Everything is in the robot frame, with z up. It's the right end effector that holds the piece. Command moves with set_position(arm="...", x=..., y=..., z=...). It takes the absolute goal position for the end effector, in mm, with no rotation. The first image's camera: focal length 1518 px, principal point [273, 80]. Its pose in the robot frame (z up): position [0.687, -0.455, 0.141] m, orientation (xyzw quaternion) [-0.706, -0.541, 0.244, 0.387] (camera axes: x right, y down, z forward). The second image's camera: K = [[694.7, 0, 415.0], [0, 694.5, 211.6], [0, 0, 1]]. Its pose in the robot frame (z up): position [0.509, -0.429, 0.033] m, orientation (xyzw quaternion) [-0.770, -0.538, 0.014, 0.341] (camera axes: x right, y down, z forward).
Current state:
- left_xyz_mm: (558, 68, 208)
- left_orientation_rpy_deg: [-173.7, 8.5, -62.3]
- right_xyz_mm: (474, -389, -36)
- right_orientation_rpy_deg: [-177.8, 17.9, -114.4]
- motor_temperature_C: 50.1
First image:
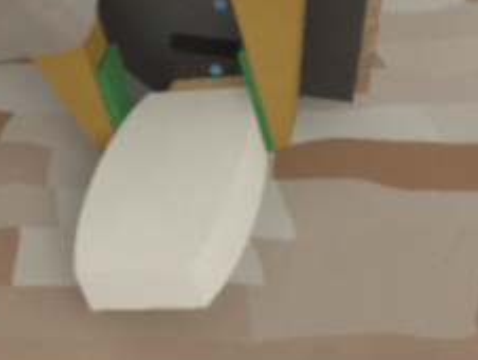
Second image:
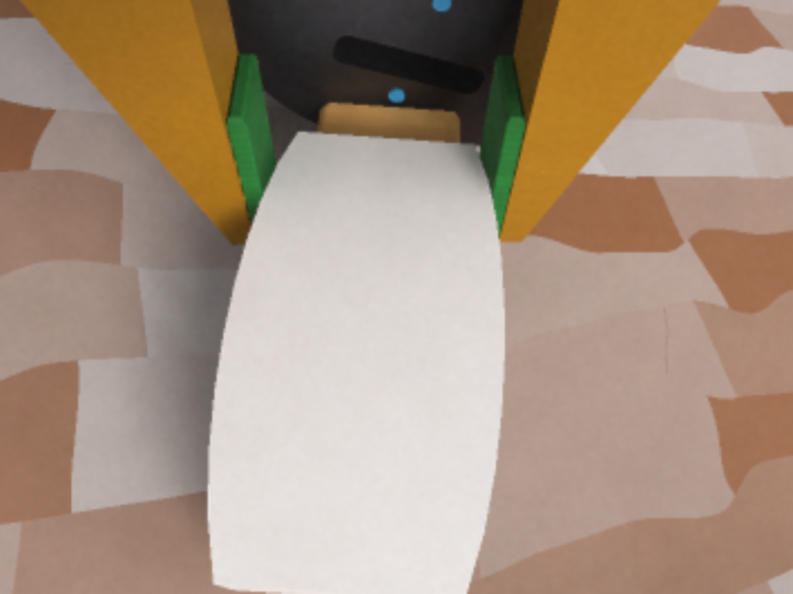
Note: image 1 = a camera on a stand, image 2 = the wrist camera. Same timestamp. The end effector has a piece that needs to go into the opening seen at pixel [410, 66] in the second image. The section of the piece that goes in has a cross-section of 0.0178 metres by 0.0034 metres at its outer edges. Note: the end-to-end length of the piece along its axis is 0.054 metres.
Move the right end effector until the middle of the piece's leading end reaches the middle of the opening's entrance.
set_position(arm="right", x=473, y=-389, z=-28)
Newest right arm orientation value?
[-177.8, 17.9, -114.4]
